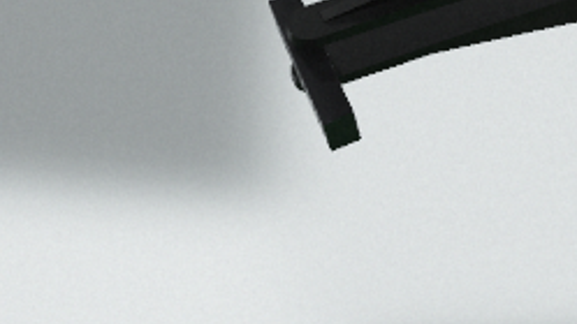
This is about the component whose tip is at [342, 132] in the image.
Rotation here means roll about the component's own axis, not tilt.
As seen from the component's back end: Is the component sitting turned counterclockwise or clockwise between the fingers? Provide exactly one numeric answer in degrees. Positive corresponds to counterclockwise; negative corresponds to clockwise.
-8.6
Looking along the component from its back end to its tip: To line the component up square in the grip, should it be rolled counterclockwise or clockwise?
counterclockwise
